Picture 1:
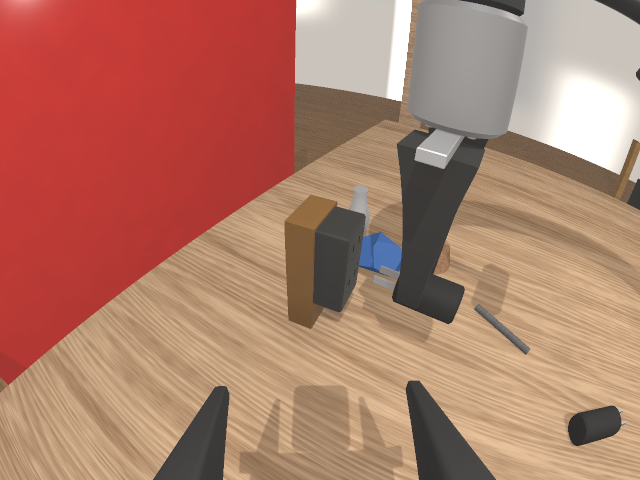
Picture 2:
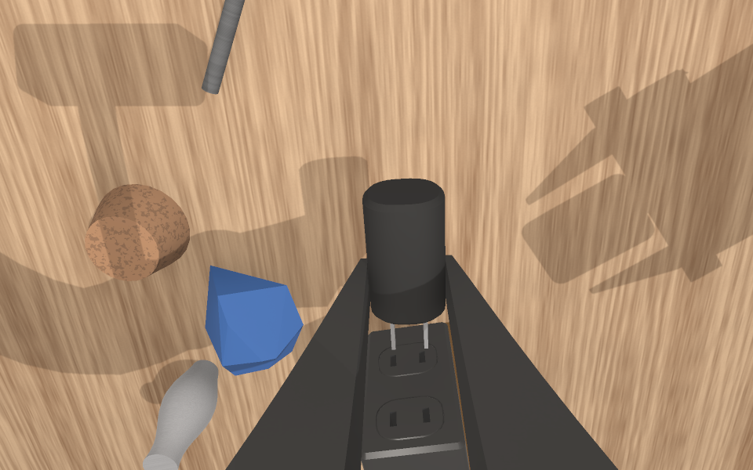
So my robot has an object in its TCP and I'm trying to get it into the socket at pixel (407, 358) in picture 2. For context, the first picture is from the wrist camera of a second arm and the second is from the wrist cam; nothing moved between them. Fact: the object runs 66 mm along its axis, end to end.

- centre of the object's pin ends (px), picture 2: (409, 344)
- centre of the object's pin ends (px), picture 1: (376, 273)
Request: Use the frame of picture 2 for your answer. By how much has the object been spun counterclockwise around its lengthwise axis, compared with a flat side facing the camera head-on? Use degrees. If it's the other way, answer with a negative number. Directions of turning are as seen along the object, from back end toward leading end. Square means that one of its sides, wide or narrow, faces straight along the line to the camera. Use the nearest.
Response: 0.0
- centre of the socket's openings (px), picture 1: (351, 277)
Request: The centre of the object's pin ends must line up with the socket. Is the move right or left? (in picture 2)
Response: left
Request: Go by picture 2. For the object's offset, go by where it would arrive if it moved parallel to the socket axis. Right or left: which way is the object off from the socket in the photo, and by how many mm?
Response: Right, 2.0 mm
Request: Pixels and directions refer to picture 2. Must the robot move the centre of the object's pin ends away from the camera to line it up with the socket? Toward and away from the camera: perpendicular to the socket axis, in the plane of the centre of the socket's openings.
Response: yes
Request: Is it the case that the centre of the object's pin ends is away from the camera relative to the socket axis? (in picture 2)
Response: no
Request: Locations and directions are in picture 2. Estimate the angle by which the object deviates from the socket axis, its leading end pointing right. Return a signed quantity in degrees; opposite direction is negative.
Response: -7.0
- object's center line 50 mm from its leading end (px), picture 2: (404, 231)
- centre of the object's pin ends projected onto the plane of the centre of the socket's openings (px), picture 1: (352, 265)
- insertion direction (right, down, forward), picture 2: [0.18, 0.88, 0.43]
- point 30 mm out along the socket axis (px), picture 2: (396, 302)
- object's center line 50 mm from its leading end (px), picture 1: (438, 298)
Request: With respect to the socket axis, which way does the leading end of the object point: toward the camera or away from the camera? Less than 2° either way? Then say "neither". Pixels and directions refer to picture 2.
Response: neither
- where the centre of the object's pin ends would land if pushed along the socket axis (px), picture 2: (417, 382)
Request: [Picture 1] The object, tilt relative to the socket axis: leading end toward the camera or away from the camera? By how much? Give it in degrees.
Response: away, 5.4°
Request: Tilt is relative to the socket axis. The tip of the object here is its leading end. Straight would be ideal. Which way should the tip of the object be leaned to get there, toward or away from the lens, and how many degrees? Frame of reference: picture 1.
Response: Toward the lens, 5.4°
